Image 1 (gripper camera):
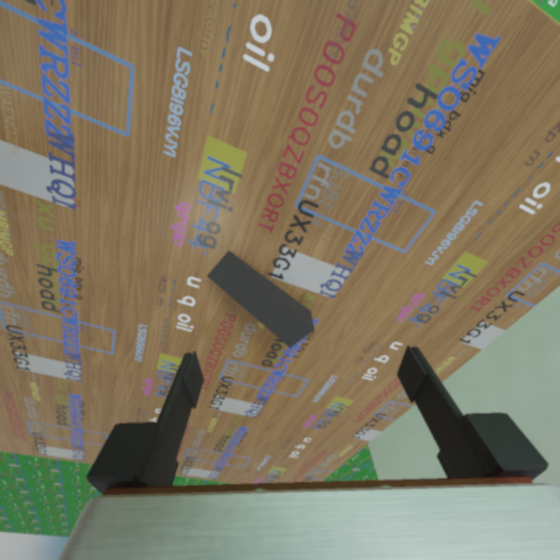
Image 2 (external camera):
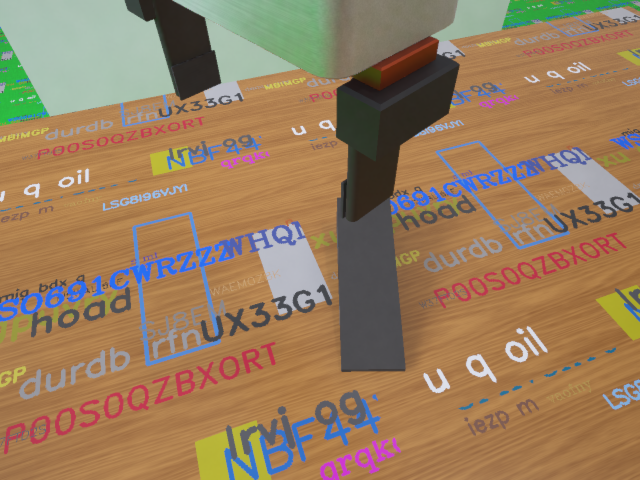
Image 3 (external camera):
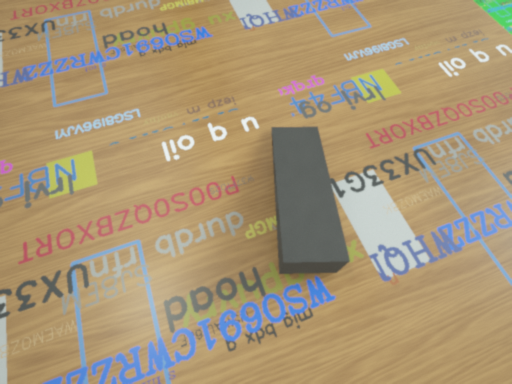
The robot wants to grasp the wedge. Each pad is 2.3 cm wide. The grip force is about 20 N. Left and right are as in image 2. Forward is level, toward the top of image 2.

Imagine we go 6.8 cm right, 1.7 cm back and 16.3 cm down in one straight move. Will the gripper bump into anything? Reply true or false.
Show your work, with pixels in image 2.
Path of the gripper's tip: (271, 139) to (394, 354)
Height above the table: 11.9 cm to -4.4 cm
After 13.1 cm, a finger hits the table at (325, 256).
Answer: true
